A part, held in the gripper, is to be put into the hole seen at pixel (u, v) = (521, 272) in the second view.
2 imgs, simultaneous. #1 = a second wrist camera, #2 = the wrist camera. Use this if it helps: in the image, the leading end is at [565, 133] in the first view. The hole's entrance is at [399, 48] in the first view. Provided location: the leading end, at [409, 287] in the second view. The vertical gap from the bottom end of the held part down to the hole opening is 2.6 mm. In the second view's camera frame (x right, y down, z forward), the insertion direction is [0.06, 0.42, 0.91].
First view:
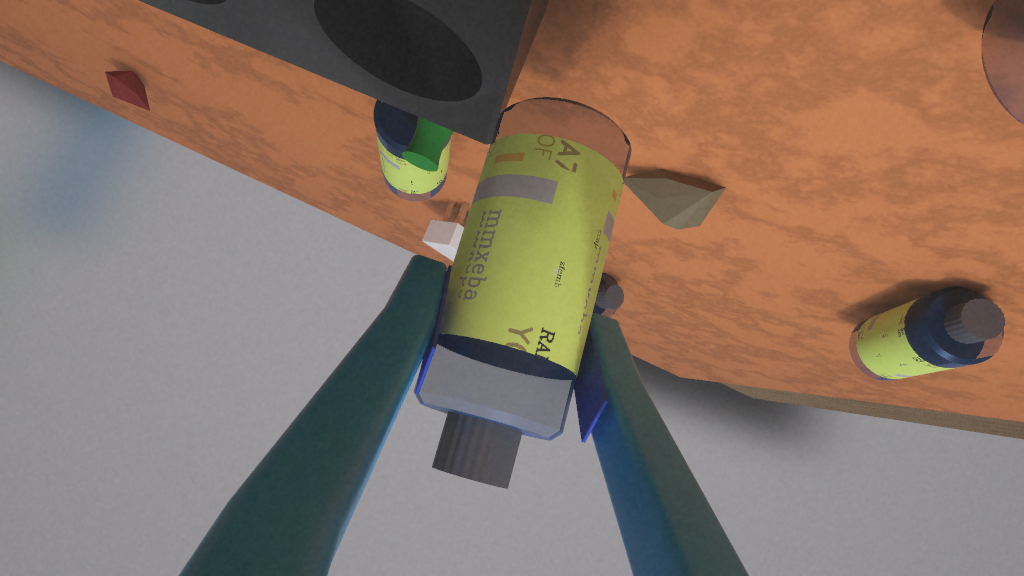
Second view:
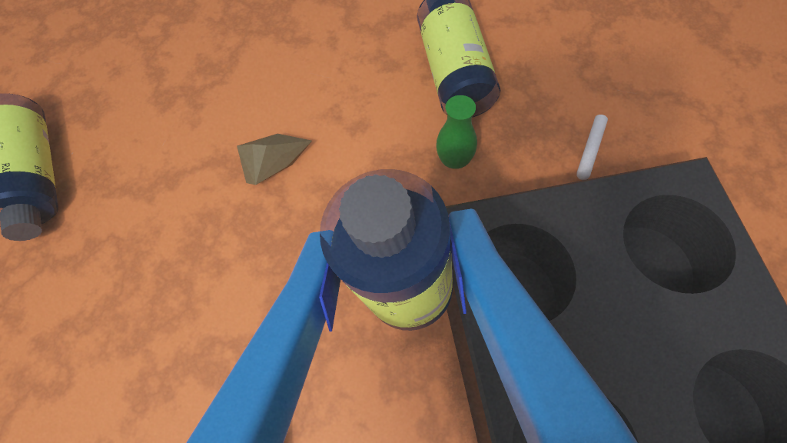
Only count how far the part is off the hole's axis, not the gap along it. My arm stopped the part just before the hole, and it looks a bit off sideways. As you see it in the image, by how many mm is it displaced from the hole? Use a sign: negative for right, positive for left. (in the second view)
+40.4 mm

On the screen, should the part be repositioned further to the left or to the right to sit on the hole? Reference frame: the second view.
It should be repositioned further to the right.

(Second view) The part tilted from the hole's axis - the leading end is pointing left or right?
Right

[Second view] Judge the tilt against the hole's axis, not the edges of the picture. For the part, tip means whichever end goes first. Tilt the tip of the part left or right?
Left

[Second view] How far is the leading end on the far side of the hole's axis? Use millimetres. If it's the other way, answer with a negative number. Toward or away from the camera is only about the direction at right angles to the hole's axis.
-18.8

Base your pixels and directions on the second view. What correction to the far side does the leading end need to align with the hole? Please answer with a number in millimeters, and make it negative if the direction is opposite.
+18.8

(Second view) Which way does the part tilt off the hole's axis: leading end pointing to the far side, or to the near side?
Far side

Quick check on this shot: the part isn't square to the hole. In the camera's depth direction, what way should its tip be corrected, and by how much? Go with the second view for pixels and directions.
Toward the camera, 6°
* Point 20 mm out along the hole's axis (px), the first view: [366, 120]
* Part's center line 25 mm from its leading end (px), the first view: [540, 225]
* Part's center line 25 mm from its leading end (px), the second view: [402, 271]
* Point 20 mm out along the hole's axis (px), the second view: [531, 254]
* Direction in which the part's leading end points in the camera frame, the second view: [0.12, 0.34, 0.93]
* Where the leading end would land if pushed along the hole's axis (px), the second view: [409, 289]
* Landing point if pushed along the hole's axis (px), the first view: [569, 124]
